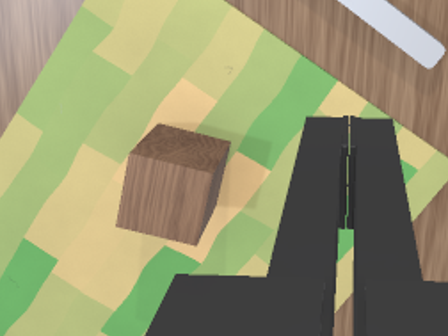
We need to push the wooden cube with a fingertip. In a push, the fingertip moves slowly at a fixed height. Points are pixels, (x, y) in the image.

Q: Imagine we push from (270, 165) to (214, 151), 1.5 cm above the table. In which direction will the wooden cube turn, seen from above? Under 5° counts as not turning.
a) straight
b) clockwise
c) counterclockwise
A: c

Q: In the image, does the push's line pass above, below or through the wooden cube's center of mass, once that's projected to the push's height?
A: Above it

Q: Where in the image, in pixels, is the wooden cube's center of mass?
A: (176, 181)

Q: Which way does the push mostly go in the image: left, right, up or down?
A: left
